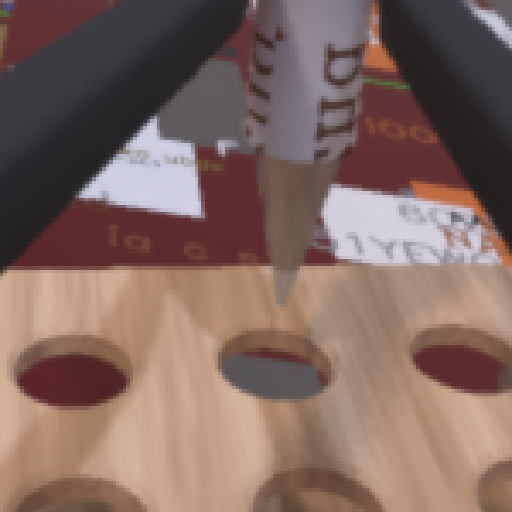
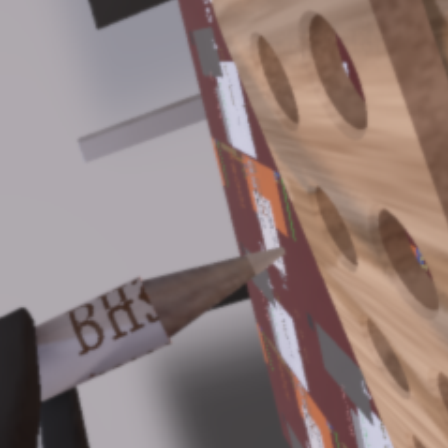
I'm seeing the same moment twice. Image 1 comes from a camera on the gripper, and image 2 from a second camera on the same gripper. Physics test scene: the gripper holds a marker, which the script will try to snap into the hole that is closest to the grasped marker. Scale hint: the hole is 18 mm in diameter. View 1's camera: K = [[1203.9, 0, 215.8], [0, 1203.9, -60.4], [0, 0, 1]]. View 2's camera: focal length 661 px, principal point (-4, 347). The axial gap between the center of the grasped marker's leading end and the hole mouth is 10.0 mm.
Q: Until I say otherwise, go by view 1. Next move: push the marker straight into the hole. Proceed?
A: Yes. It's lined up and straight, so slide it straight in.
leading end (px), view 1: (281, 302)
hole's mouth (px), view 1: (275, 358)
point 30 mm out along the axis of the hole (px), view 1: (293, 187)
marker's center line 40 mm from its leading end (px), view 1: (307, 64)
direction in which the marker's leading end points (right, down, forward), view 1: [-0.08, 0.95, 0.30]
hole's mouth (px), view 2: (331, 227)
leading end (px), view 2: (283, 250)
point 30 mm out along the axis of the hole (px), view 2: (192, 292)
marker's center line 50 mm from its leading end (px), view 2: (67, 350)
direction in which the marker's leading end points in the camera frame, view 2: [0.87, -0.42, -0.27]
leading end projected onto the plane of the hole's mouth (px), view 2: (331, 227)
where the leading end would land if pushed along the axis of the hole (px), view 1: (275, 357)
